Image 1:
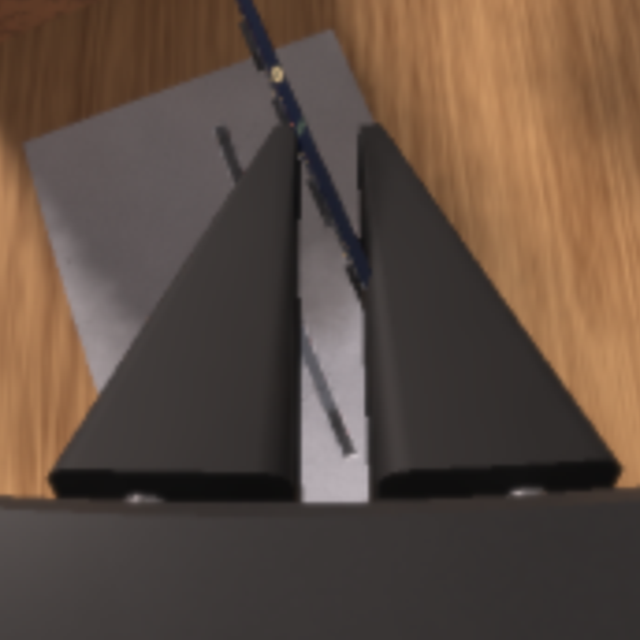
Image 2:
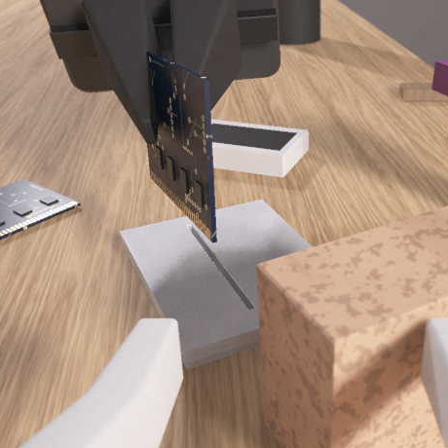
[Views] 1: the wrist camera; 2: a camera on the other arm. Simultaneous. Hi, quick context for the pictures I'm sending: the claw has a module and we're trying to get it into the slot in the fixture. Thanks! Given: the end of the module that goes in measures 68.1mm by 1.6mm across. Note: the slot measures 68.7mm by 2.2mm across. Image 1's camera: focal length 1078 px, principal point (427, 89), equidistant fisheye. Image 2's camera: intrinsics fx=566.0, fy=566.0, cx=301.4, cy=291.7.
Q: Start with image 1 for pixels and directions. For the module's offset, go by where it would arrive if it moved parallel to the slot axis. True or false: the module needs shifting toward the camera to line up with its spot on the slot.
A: True
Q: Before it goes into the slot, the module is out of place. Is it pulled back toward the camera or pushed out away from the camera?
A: Pushed out
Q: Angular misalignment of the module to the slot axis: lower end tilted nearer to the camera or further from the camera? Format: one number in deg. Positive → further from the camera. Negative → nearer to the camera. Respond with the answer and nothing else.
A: +4
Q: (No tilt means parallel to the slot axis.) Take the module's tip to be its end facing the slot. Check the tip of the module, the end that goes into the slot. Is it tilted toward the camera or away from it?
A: Away from it
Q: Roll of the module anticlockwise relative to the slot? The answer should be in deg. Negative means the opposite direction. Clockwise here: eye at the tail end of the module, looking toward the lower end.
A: +1
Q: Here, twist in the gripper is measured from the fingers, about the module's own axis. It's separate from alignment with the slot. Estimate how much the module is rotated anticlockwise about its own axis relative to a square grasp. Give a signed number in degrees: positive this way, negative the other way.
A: +22
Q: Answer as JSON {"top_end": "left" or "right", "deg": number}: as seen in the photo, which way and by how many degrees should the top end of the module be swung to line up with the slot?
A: {"top_end": "right", "deg": 4}
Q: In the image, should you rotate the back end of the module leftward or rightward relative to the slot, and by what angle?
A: Rightward, 4°
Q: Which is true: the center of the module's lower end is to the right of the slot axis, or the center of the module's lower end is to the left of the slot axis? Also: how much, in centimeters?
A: 1.2 cm right
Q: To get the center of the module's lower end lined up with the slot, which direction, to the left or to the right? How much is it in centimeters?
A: 1.2 cm left
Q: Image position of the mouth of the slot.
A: (279, 282)
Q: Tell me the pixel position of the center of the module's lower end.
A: (331, 212)
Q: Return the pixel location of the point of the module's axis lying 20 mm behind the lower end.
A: (317, 176)
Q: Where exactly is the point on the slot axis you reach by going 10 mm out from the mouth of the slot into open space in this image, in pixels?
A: (273, 266)
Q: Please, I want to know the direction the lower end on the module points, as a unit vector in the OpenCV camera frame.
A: [0.01, 0.37, 0.93]
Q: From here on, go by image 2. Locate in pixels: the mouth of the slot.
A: (217, 261)
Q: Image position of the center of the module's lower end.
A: (179, 206)
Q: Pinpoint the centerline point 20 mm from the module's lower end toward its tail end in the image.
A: (175, 151)
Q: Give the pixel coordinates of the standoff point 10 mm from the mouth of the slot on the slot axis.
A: (214, 239)
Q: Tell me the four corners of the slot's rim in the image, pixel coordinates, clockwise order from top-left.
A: (187, 226), (192, 224), (254, 305), (248, 307)
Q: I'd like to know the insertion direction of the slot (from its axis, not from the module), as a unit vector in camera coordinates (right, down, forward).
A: [0.00, 0.82, 0.57]
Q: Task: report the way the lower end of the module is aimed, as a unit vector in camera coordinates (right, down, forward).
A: [-0.03, 0.87, 0.50]
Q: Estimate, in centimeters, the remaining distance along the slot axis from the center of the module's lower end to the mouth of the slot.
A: 2.6 cm
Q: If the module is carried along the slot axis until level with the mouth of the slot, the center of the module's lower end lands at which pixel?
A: (188, 268)
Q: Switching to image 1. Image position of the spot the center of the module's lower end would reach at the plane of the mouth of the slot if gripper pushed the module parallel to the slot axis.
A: (339, 261)
